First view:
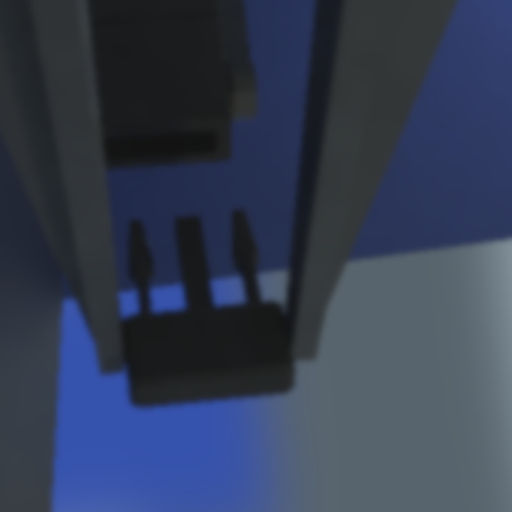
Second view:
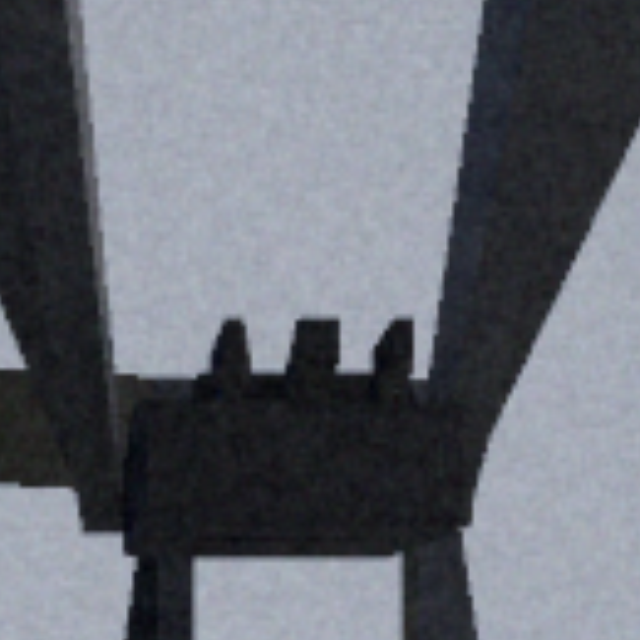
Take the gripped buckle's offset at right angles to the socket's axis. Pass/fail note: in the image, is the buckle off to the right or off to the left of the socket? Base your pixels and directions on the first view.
Off to the right
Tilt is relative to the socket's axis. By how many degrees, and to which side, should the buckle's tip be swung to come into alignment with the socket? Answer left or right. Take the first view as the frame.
2 degrees, right
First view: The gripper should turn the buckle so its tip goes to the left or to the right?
So the tip goes to the right.
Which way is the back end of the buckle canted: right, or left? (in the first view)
It's canted right.
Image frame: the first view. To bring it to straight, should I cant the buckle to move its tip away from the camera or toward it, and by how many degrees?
Tip toward the camera, 8°
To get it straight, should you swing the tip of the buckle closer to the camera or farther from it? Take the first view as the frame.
closer
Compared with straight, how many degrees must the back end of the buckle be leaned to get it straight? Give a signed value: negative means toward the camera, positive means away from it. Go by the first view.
+8°
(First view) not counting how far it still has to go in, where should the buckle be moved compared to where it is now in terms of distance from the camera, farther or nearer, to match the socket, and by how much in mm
nearer, 20.1 mm
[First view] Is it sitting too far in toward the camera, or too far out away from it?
Too far out away from it
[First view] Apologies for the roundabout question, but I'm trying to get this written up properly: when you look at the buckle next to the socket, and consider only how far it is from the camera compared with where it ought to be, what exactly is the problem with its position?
It's too far from the camera
